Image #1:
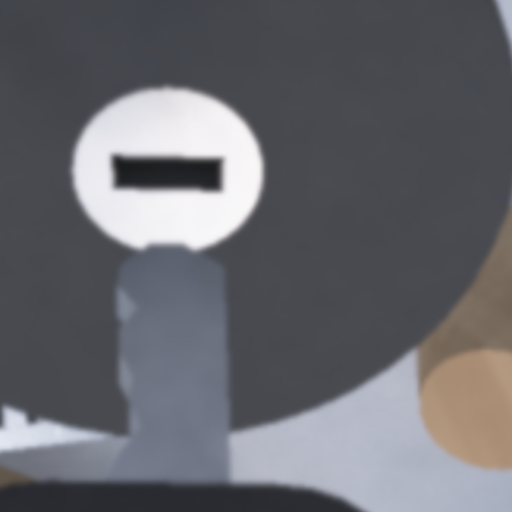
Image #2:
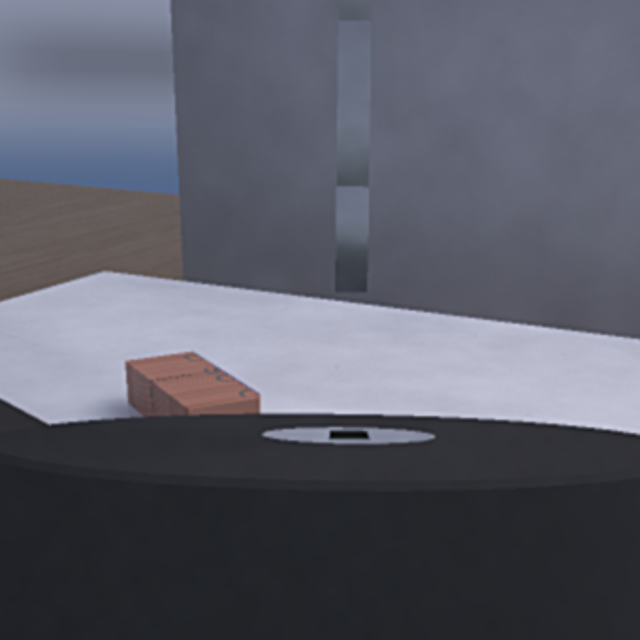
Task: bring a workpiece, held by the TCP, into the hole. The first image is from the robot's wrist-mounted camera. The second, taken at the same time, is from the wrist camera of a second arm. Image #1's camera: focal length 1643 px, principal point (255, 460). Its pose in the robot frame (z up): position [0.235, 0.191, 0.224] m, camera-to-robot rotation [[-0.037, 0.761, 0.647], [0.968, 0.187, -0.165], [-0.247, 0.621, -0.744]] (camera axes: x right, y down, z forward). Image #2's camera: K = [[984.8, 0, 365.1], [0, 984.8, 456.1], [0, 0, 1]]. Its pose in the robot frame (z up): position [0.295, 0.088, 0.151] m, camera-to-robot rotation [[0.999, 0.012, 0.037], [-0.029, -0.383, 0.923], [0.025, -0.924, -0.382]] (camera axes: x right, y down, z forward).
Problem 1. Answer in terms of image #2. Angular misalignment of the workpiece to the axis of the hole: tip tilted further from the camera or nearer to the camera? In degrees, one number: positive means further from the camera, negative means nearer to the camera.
0
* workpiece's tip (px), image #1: (166, 256)
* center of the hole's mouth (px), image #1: (167, 173)
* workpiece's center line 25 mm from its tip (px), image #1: (162, 499)
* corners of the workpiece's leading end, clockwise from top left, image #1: (149, 241), (183, 242), (183, 272), (149, 271)
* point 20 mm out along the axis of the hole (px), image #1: (165, 332)
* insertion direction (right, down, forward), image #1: [-0.03, -0.65, 0.76]
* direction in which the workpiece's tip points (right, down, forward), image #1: [-0.03, -0.65, 0.76]
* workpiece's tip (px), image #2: (350, 293)
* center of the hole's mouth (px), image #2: (348, 435)
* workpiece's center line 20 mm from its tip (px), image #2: (354, 26)
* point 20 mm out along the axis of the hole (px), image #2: (352, 176)
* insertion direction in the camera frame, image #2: [-0.02, 0.99, 0.11]
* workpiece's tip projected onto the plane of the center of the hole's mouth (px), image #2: (348, 435)
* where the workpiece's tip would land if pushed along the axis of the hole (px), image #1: (167, 173)
